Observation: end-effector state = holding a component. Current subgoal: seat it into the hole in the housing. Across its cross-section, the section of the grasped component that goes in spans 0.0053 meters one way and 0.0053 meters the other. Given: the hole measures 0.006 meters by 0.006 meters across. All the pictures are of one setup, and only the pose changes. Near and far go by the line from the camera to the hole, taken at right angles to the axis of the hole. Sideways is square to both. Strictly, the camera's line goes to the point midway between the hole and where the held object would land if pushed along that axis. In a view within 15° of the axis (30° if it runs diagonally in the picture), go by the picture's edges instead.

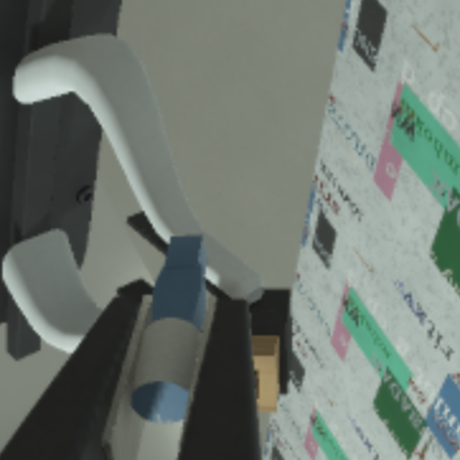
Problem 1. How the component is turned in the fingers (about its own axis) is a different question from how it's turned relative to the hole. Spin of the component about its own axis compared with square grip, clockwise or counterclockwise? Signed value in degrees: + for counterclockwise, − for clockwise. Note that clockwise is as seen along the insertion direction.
4.4
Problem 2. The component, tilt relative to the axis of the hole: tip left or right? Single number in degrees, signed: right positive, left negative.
-5.0
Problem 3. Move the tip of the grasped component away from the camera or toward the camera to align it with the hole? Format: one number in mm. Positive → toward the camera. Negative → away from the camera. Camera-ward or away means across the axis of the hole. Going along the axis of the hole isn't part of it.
-25
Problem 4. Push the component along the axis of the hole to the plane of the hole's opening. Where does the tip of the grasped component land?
[192, 239]

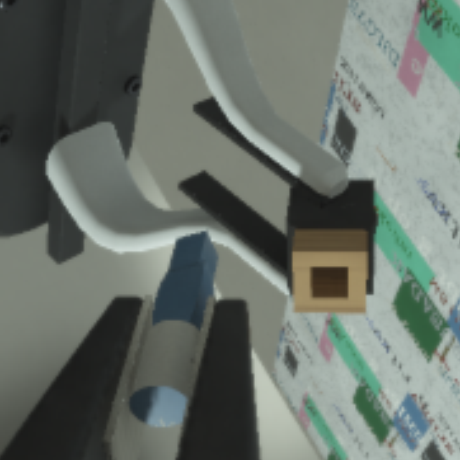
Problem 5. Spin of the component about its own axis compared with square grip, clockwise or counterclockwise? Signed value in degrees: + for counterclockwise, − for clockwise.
17.4
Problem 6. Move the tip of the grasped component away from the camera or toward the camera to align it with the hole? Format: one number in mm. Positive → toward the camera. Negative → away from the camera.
-3
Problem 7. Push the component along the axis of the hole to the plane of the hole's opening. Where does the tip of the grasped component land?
[198, 245]

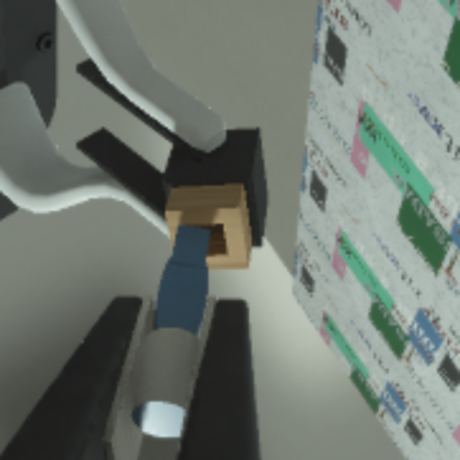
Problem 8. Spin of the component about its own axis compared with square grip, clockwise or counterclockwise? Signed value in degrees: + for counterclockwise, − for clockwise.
-13.0
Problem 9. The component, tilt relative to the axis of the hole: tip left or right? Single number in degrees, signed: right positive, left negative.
-2.1
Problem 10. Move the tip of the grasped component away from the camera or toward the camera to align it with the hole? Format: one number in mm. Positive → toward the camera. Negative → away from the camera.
0
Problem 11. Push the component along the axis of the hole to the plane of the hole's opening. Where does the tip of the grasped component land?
[192, 236]

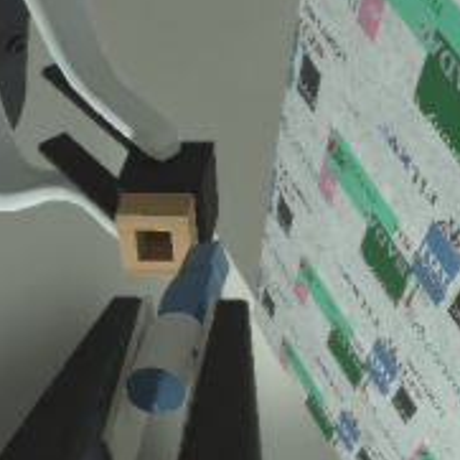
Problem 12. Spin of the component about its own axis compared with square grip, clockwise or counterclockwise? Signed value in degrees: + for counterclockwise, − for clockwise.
17.1
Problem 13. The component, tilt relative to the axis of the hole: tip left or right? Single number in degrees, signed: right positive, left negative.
5.5
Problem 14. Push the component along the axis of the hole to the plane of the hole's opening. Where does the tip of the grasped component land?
[212, 248]

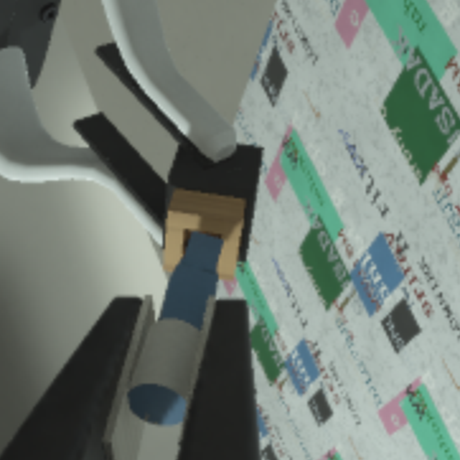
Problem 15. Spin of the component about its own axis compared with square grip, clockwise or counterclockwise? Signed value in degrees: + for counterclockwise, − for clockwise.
-18.3
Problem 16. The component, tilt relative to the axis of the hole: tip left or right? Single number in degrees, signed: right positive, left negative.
2.2
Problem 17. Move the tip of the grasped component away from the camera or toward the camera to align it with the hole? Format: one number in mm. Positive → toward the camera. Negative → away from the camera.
-1
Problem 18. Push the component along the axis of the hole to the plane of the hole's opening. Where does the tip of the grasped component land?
[206, 241]

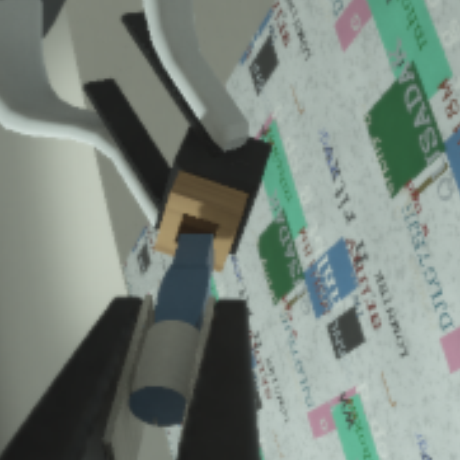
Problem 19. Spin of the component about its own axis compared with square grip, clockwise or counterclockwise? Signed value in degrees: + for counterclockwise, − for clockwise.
0.0
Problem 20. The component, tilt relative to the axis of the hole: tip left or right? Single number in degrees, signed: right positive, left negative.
-3.0
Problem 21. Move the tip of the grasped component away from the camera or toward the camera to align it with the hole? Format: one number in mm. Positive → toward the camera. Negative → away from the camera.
1
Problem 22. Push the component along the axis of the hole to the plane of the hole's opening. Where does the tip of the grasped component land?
[200, 239]

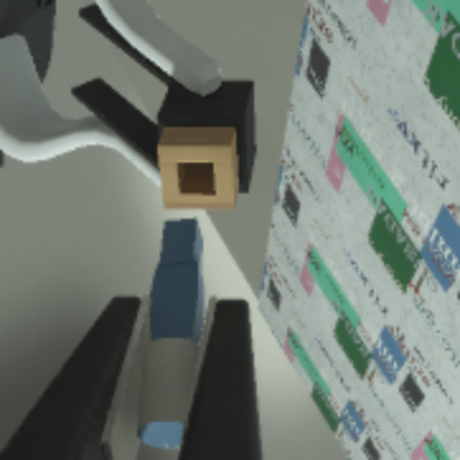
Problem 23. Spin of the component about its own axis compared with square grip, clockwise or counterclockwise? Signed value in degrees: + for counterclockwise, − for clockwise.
5.2
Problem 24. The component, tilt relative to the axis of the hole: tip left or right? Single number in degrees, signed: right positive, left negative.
-7.8
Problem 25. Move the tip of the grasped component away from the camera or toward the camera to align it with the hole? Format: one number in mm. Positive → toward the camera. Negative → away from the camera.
4
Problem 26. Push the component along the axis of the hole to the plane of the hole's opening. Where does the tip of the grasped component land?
[193, 198]

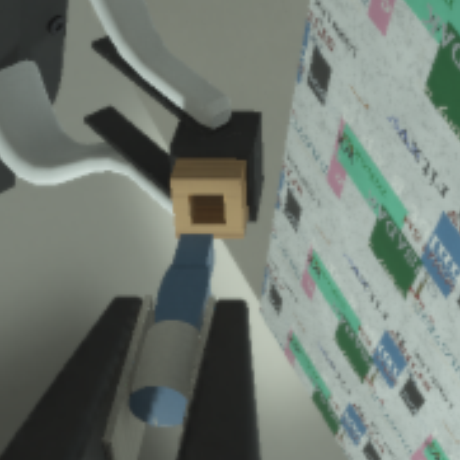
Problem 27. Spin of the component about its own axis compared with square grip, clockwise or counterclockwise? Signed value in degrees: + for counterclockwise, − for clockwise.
0.0
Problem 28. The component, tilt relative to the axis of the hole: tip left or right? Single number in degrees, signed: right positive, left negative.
0.0
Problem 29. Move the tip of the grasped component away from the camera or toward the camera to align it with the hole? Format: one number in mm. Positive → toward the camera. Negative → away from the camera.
0
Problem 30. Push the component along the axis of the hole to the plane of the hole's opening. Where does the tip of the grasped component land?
[207, 209]
